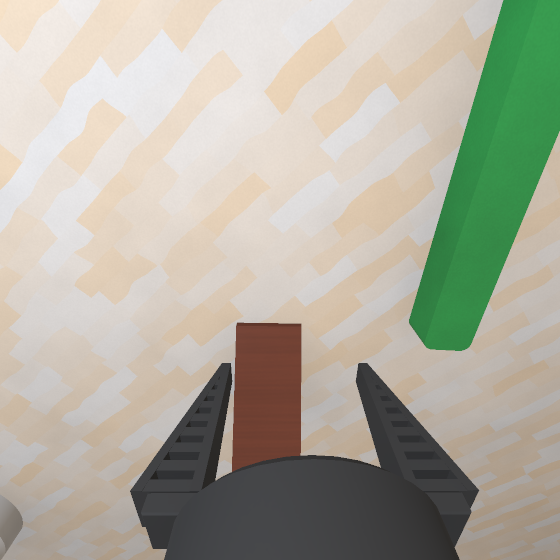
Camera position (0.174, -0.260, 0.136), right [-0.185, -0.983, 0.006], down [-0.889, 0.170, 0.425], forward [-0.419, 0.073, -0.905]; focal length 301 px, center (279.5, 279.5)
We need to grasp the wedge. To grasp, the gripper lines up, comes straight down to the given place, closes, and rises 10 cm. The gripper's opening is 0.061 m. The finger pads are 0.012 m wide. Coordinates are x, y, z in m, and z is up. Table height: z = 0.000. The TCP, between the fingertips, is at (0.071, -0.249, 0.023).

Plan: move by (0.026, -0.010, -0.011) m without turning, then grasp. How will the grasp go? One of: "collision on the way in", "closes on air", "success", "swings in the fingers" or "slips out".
closes on air

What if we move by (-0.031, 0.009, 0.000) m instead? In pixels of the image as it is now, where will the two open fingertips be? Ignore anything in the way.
(230, 418) and (345, 418)

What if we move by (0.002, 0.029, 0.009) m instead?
(166, 392) and (298, 392)

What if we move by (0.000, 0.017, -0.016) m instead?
(205, 356) and (318, 356)
